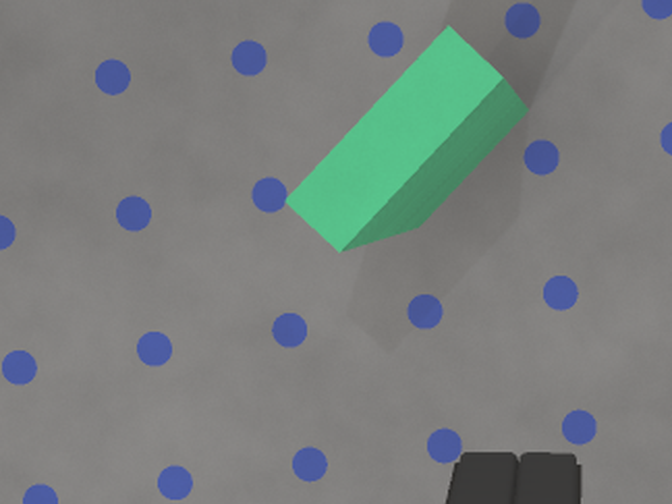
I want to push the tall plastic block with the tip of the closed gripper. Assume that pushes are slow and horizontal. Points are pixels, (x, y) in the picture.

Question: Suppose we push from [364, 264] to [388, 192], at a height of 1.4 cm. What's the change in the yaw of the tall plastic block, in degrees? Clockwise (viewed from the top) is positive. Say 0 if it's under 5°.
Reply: 9
